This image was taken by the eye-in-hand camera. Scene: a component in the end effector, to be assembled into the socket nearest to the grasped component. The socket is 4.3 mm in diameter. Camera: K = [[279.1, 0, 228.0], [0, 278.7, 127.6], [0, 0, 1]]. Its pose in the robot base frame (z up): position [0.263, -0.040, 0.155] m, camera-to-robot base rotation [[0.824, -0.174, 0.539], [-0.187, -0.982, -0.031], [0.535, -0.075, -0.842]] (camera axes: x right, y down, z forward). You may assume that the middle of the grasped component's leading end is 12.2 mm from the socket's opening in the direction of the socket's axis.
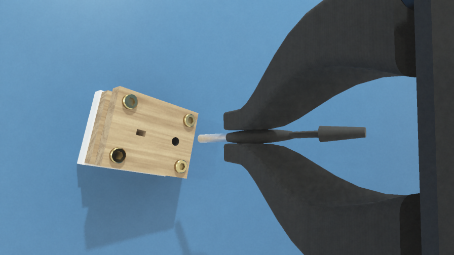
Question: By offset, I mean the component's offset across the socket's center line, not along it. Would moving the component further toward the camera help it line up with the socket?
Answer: Yes
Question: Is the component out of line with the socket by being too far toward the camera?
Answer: No
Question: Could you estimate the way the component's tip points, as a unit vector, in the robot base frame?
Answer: [-0.38, 0.09, -0.92]
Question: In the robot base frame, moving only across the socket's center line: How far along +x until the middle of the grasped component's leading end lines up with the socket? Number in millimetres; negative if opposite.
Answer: -6.1
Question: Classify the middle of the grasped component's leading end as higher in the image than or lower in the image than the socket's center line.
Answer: higher
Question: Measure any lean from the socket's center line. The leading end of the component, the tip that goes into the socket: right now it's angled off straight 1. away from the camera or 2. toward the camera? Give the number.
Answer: 2
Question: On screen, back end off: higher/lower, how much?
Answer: Higher, 2°
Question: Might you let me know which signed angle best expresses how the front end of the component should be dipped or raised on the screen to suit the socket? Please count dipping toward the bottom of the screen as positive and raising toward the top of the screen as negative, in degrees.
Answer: -2°
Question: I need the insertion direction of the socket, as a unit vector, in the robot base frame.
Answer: [-0.18, 0.08, -0.98]
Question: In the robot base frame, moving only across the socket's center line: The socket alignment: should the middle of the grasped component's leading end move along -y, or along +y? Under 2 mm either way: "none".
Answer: none
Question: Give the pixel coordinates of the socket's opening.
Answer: [175, 141]
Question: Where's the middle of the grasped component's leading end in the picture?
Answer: [200, 138]
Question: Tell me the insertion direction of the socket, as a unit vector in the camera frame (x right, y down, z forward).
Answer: [-0.69, 0.03, 0.73]
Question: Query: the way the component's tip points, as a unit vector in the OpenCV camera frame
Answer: [-0.82, 0.05, 0.57]
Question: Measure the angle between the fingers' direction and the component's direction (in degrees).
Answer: 33
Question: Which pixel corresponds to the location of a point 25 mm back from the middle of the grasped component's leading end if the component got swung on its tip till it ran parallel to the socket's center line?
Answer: [237, 138]
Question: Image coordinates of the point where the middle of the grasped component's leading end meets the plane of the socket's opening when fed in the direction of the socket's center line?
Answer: [185, 138]
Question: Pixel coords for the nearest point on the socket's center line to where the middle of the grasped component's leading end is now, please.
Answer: [189, 141]
